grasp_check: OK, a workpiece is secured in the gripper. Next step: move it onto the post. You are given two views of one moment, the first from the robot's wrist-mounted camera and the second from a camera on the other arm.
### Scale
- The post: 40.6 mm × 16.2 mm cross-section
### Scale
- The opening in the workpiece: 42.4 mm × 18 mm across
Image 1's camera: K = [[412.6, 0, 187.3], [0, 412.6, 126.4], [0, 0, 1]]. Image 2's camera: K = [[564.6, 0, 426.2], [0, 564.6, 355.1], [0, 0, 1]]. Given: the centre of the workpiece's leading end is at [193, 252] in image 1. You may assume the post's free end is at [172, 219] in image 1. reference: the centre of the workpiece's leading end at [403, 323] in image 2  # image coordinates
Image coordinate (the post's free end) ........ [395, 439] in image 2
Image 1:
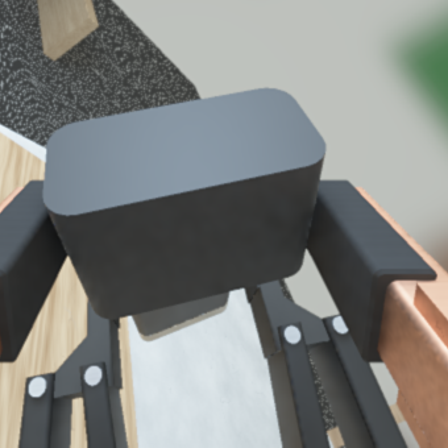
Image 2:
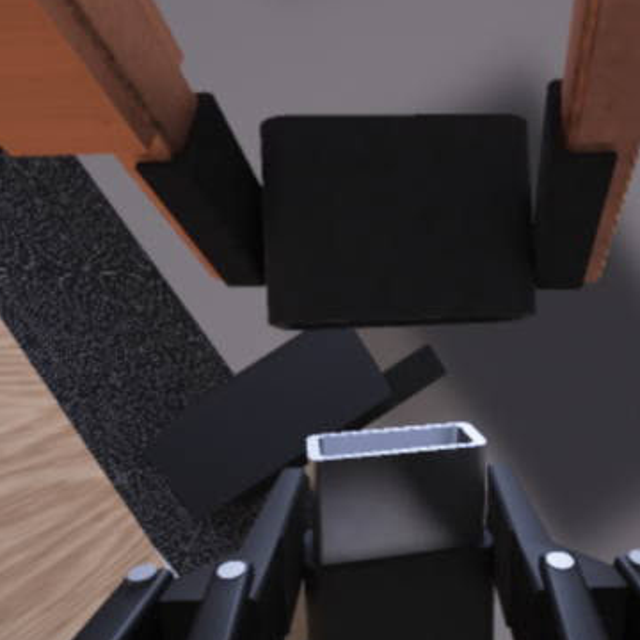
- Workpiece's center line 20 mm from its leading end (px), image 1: [187, 194]
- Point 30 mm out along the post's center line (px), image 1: [168, 168]
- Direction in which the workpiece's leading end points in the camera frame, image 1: [0.07, 0.76, 0.64]
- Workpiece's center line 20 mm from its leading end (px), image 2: [398, 215]
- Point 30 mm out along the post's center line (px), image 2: [392, 313]
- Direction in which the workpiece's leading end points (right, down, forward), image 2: [0.04, 1.00, -0.01]
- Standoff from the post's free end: 31.0 mm
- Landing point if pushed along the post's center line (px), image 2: [406, 480]
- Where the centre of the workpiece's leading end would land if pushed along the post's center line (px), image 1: [193, 294]

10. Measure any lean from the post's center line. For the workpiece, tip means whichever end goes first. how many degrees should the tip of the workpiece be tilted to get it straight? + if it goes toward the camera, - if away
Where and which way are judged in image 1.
-12°

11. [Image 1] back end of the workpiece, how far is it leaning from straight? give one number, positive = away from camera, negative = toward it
+12°

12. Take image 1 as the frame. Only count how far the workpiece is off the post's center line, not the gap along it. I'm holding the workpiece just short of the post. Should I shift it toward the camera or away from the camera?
I should shift it away from the camera.

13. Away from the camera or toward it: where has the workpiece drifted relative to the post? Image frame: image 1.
Toward it

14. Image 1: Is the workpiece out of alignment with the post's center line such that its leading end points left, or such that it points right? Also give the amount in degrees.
Right, 3 deg

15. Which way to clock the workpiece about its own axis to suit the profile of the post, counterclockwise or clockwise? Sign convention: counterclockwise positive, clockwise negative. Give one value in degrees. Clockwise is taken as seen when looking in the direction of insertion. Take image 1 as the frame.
8

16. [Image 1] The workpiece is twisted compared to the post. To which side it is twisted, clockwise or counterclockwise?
Clockwise

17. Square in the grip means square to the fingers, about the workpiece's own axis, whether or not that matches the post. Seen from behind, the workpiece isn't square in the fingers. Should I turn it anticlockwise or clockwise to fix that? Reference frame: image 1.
clockwise

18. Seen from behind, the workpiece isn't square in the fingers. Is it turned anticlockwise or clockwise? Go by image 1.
anticlockwise
